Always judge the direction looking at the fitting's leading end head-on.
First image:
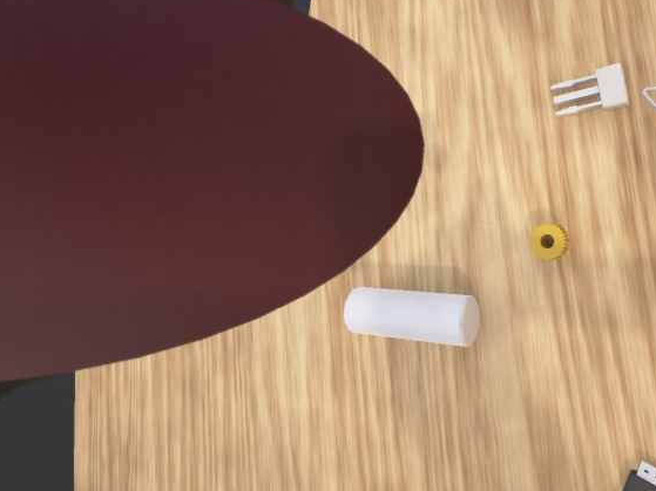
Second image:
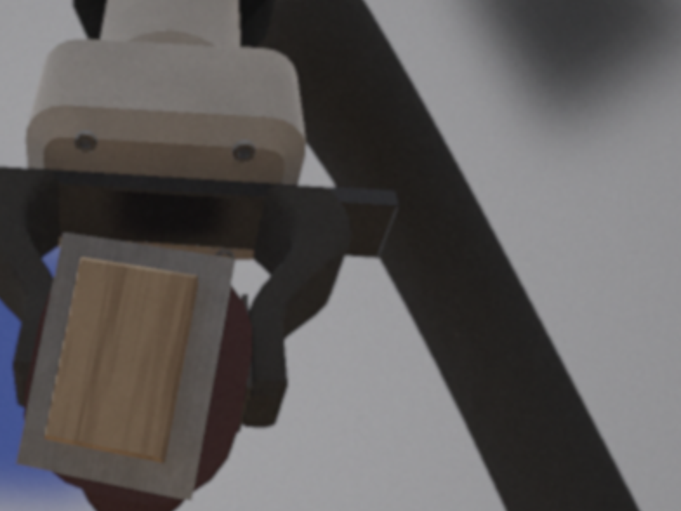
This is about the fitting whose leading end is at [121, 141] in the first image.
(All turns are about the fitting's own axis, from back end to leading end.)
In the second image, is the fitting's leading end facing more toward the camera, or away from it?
toward
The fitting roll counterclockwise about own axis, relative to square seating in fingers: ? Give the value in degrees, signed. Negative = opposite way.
-7
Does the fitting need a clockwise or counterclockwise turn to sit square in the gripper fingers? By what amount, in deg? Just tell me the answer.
counterclockwise, 7°
